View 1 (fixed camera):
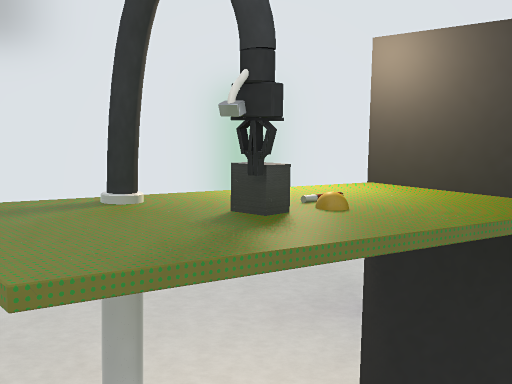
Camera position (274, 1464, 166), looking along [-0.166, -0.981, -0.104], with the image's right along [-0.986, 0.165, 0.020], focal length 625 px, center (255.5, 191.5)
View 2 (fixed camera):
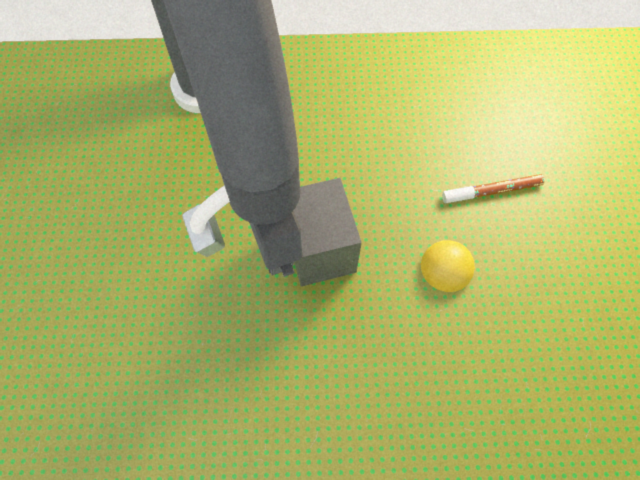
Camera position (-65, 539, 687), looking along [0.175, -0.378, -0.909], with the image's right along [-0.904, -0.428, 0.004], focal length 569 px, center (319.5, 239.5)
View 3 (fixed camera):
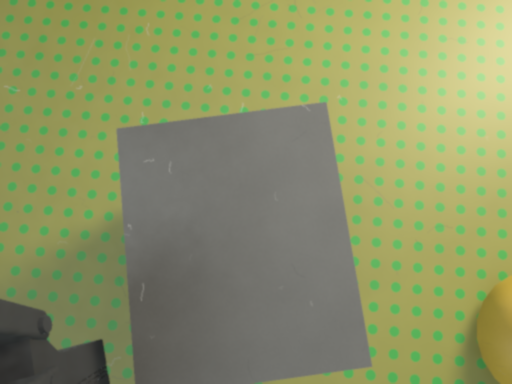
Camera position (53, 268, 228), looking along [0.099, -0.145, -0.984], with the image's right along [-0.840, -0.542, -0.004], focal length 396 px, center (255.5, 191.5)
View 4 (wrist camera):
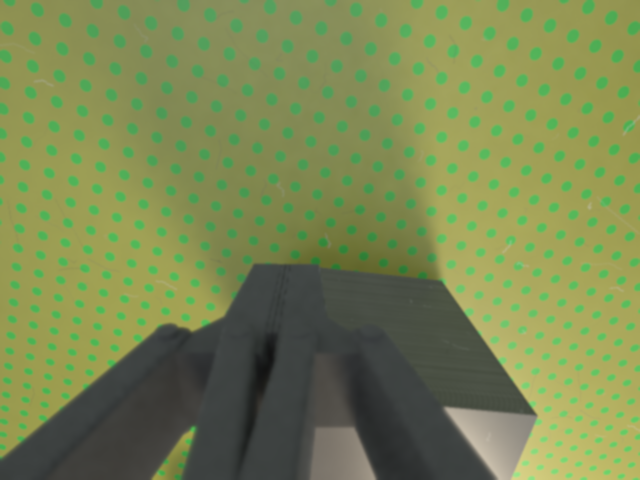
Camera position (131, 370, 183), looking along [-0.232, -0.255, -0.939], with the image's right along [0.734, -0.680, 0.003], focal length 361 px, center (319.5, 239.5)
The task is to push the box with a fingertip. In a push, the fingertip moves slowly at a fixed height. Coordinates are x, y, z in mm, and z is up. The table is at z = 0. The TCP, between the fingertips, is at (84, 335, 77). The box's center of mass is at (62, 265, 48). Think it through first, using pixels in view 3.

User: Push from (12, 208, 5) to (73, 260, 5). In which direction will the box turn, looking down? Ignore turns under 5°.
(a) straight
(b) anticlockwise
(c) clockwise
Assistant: Center of mass: (242, 246)
Path: (376, 212) to (235, 231)
Looking along the push, its line passes 11 mm right of the center of mass.
Pushing on the right turns it counterclockwise.
Answer: b
